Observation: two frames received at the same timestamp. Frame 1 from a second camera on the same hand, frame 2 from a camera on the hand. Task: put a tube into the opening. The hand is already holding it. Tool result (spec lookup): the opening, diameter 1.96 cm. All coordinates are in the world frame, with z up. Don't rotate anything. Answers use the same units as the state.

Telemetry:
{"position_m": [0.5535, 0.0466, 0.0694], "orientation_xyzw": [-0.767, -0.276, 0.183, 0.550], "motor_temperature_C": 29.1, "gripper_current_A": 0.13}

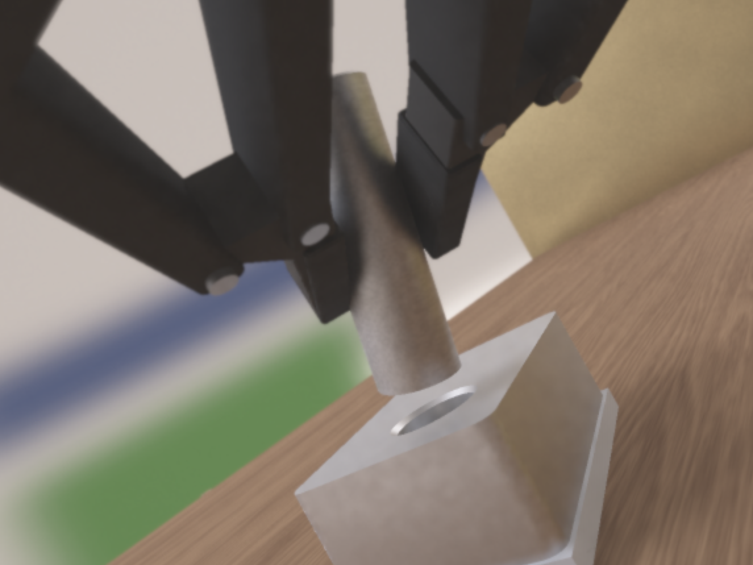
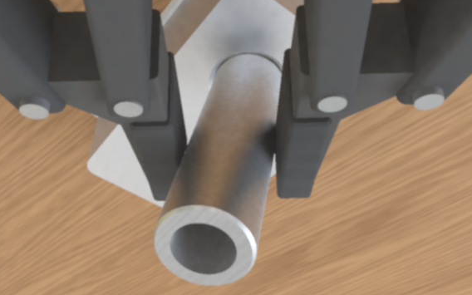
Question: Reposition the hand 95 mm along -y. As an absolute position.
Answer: [0.5535, -0.0484, 0.0694]
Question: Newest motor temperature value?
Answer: 29.1 C
